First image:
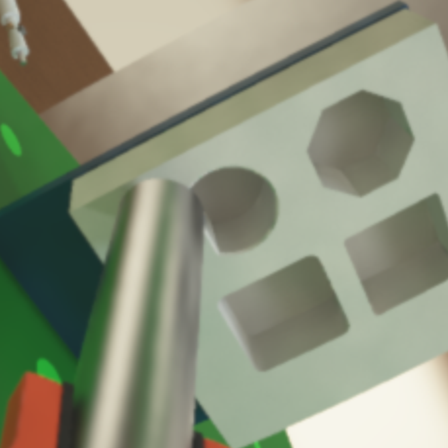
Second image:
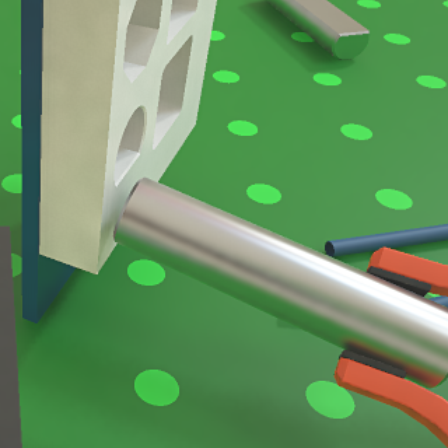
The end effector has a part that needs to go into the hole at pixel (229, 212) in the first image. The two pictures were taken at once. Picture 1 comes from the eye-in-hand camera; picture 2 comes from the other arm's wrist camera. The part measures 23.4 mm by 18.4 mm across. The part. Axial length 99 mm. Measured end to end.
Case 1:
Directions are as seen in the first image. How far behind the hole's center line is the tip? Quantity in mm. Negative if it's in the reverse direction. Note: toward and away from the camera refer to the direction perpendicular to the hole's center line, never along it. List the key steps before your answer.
The first image: tip at (161, 215), hole at (229, 212)
The second image: tip at (127, 208), hole at (131, 147)
Let g be the gap along the axis, d the offset away from the first image's camera, and s the offset to the right in the first image
s ≈ -18.3 mm
In the first image it looks -5.1 mm out along the axis: 0.47 g + 0.88 d + 0.09 s = -5.1
In the second image it looks 4.4 mm out along the axis: 0.97 g + 0.24 d - 0.09 s = 4.4
Solving: g = 4.4 mm, d = -6.3 mm
Answer: -6.3
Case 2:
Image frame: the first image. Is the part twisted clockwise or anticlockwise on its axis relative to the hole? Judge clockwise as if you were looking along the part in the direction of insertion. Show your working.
Across its tip, its midline runs from (127, 197) to (195, 232)
Matched to the hole, that would run from (142, 184) to (179, 244)
So it's rolled about 32° anticlockwise
Answer: Anticlockwise
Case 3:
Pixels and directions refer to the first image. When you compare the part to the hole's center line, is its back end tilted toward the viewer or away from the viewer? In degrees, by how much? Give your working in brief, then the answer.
Tip at (161, 215)
50 mm back along its center line: (142, 339)
If it were straight, that would be at (176, 325)
The difference has a component of 8.5 px away from the viewer
At about 3.89 px/mm, that's 8.5 / 3.89 = 2.2 mm
Its back end leans asin(2.2 / 50) = 3° that way, so its tip points toward the viewer
Answer: 3° away
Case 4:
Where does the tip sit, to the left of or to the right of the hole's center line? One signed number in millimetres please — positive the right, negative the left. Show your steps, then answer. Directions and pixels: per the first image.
Tip at (161, 215), hole at (229, 212)
Gap along the axis ≈ 4.5 mm
Pushed straight in, it lands at (160, 207)
Its miss has a component of 66.5 px to the left
Scale that way ≈ 3.64 px/mm
Offset = 66.5 / 3.64 = 18.3 mm
Answer: -18.3
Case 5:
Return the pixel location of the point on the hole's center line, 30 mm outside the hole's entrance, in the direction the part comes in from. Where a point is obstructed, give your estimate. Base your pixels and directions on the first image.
(248, 268)
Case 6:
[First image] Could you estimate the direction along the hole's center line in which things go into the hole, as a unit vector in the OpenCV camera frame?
[-0.02, -0.44, 0.90]
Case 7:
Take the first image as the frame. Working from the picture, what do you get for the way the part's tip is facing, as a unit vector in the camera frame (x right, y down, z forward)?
[0.12, -0.51, 0.85]
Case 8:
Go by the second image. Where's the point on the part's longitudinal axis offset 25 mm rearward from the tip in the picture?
(200, 241)
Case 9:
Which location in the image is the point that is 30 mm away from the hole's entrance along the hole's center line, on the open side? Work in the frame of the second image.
(223, 172)
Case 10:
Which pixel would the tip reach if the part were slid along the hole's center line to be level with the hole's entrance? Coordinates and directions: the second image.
(114, 204)
